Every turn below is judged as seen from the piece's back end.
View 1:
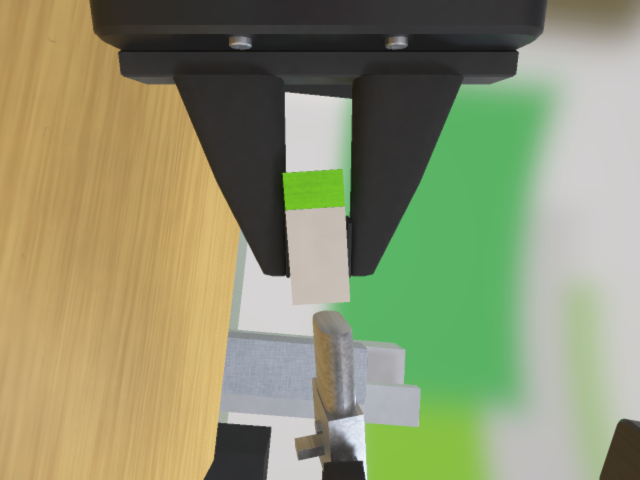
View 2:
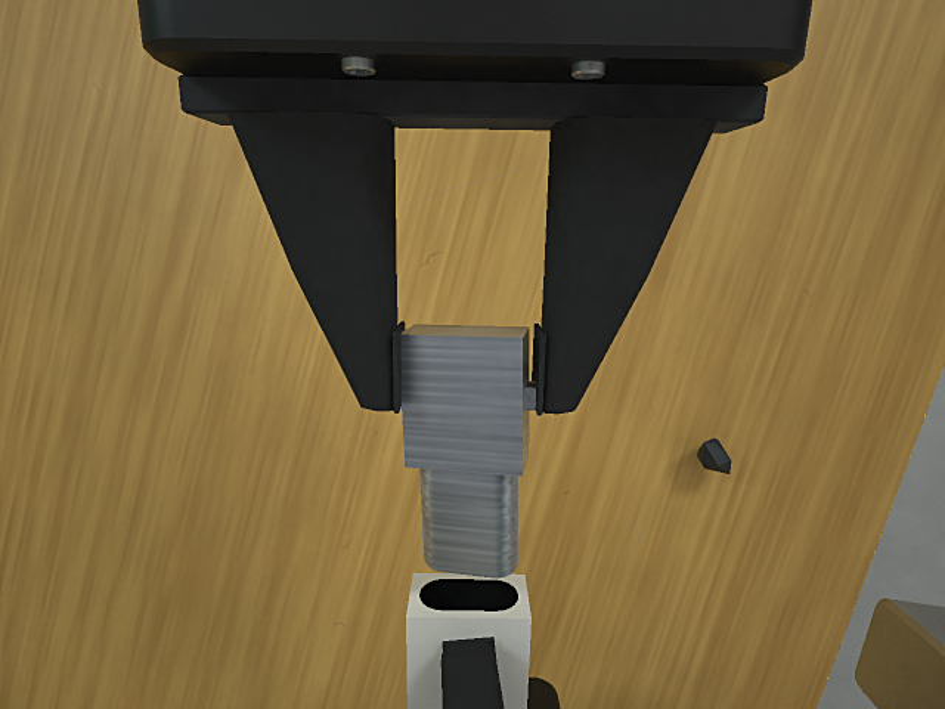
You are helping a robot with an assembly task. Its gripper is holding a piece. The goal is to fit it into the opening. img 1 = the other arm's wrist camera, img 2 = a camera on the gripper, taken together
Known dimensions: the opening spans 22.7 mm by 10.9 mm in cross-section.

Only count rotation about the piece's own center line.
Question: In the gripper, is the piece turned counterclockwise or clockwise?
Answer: Clockwise
